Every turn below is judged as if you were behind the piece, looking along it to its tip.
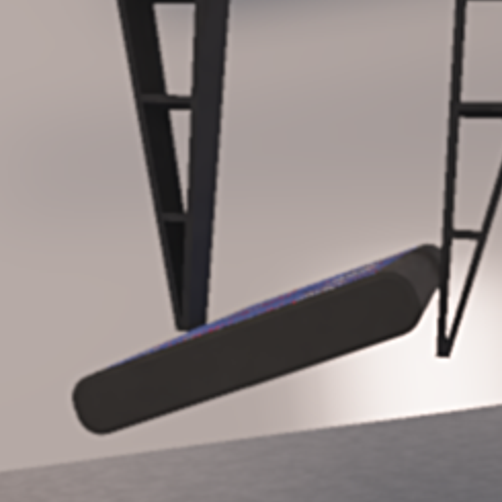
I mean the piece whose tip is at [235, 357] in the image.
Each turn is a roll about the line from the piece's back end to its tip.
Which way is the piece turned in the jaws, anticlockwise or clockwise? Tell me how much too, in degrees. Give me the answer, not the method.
Clockwise, 25.0°
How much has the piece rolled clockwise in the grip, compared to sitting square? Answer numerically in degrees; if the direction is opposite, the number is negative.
25.0
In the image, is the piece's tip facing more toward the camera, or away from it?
Toward
